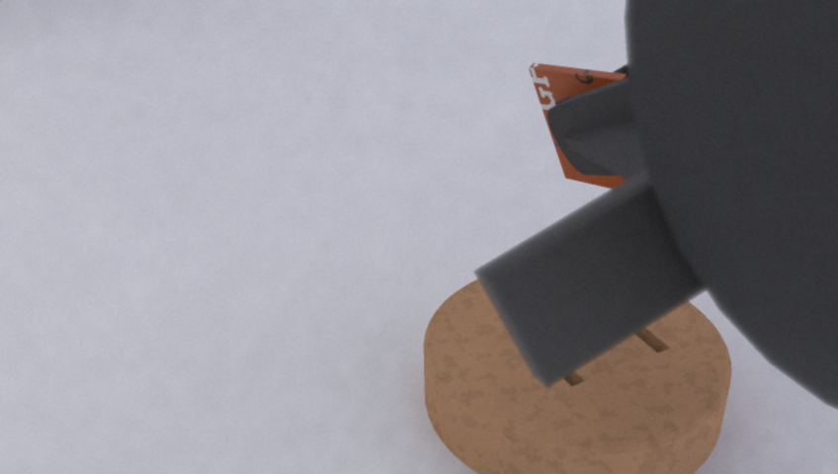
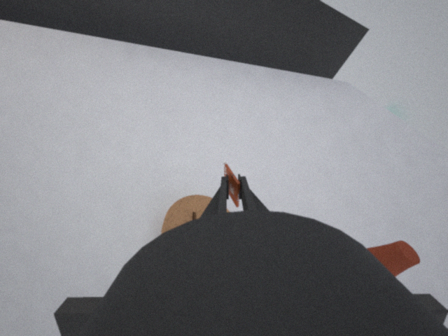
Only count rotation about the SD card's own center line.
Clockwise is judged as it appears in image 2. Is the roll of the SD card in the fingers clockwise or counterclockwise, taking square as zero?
Counterclockwise
